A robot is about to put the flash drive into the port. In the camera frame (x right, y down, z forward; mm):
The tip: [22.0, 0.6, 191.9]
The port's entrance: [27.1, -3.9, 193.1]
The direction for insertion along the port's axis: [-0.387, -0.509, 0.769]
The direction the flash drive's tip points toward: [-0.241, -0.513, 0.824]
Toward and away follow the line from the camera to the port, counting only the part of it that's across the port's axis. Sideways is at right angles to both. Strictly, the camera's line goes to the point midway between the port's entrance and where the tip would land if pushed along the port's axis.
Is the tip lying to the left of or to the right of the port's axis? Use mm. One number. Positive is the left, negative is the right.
6.6

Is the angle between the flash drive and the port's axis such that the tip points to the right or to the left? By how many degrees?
6° right

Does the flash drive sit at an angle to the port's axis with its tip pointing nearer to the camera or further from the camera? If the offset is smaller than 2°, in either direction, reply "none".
Further
